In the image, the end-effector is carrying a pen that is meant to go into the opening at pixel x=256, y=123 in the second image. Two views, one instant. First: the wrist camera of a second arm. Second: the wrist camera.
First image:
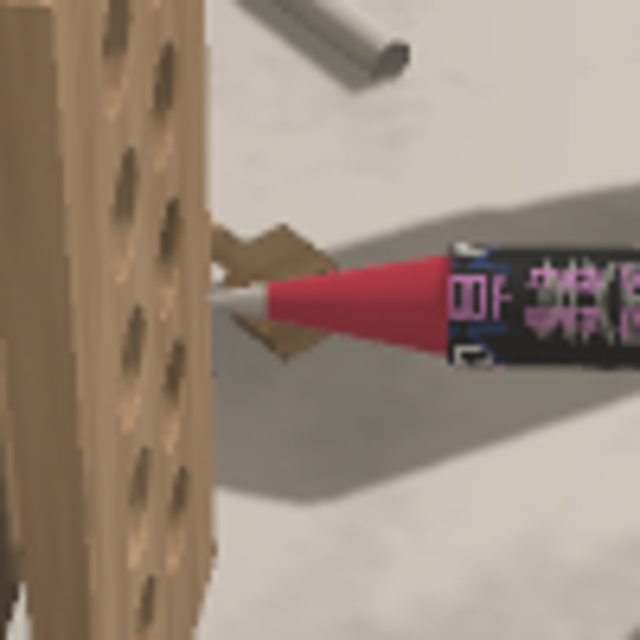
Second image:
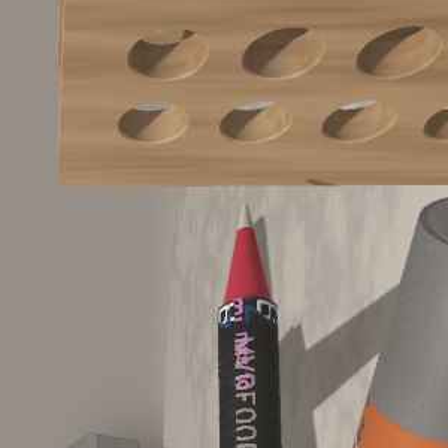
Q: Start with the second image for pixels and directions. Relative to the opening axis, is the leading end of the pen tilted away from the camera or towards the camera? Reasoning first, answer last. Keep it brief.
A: Leading end at [245, 206]
30 mm back along its center line: [249, 393]
If it were straight, that would be at [251, 399]
The difference has a component of 5.6 px towards the camera
At about 2.04 px/mm, that's 5.6 / 2.04 = 2.7 mm
Its tail end leans asin(2.7 / 30) = 5° that way, so its leading end points away from the camera
Answer: away
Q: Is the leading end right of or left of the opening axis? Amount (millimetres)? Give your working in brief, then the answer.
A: Leading end at [245, 206], opening at [256, 123]
Gap along the axis ≈ 7.8 mm
Pushed straight in, it lands at [243, 158]
Its miss has a component of 13.9 px left
Scale that way ≈ 7.09 px/mm
Offset = 13.9 / 7.09 = 2.0 mm
Answer: left, 2.0 mm
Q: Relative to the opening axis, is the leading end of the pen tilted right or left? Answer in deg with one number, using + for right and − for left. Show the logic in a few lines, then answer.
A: Leading end at [245, 206]
30 mm back along its center line: [249, 393]
If it were straight, that would be at [251, 399]
The difference has a component of 1.9 px left
At about 7.17 px/mm, that's 1.9 / 7.17 = 0.3 mm
Its tail end leans asin(0.3 / 30) = 1° that way, so its leading end points right
Answer: 1
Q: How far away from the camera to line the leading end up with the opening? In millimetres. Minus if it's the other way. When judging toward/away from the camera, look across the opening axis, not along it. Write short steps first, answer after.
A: The second image: leading end at [245, 206], opening at [256, 123]
The first image: leading end at [207, 300], opening at [125, 215]
Let g be the gap along the axis, d the offset away from the second image's camera, and s the offset to the right in the second image
s ≈ -2.0 mm
In the second image it looks 11.1 mm out along the axis: 0.85 g + 0.53 d = 11.1
In the first image it looks 5.4 mm across the axis (down is positive): 0.77 d + 0.64 s = 5.4
Solving: g = 7.6 mm, d = 8.7 mm
Answer: -8.7
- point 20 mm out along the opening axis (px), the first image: [394, 241]
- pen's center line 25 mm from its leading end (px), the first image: [562, 307]
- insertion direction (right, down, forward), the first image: [-0.98, -0.12, 0.15]
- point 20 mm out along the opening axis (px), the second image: [260, 256]
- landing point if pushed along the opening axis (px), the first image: [100, 289]
